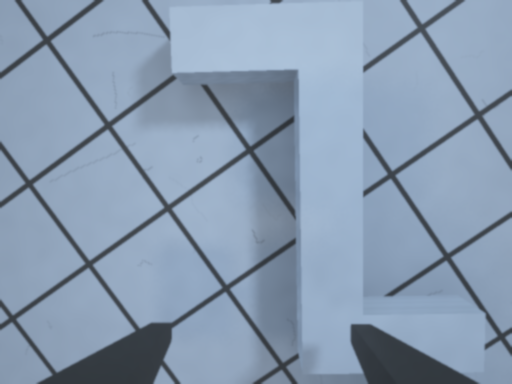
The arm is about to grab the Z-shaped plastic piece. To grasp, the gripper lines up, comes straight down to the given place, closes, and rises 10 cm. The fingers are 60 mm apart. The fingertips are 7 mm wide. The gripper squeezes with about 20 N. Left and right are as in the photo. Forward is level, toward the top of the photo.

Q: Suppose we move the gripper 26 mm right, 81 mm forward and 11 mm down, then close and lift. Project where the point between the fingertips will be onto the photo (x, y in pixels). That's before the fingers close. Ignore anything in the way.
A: (335, 93)

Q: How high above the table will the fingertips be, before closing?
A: 20 mm

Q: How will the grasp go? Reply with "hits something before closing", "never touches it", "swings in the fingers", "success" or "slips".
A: never touches it

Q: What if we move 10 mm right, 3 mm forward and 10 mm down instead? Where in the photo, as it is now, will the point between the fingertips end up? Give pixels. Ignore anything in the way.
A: (288, 311)

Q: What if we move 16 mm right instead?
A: (308, 331)

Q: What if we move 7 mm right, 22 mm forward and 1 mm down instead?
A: (281, 266)
